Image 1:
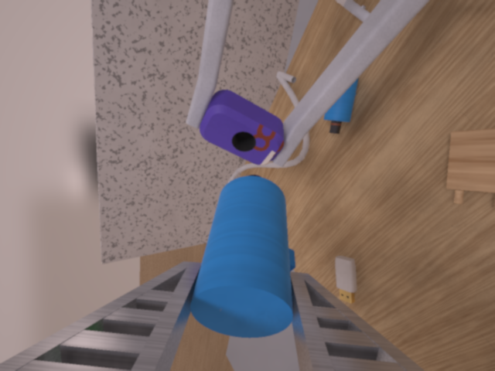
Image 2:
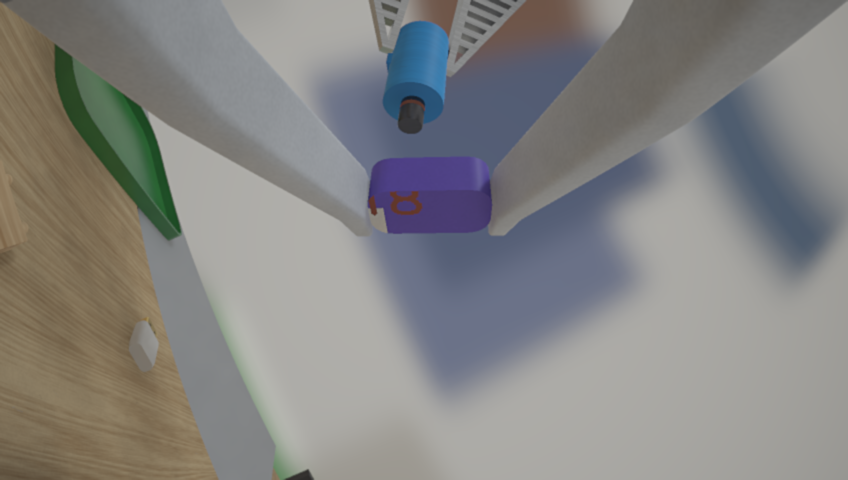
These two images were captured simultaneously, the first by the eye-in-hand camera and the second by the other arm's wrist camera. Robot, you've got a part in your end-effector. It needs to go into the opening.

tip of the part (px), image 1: [254, 184]
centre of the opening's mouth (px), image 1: [243, 142]
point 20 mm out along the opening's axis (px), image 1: [239, 173]
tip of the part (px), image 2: [409, 126]
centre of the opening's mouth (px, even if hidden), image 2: [427, 174]
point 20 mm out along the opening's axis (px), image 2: [427, 133]
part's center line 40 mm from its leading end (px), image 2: [420, 55]
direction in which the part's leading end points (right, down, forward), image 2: [-0.08, 0.88, -0.46]
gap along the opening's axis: 23.1 mm
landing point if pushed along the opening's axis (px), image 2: [407, 172]
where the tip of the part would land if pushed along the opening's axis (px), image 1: [257, 147]

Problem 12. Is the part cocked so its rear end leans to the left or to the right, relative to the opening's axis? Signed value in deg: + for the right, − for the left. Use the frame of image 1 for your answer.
-1

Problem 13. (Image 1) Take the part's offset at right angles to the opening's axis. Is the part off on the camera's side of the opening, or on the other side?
the other side

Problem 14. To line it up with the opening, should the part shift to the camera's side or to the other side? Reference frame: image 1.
the camera's side

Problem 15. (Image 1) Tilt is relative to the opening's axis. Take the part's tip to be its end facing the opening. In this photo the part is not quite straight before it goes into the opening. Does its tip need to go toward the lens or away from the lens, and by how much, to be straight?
Toward the lens, 9°

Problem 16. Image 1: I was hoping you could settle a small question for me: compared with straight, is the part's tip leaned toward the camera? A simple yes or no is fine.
No
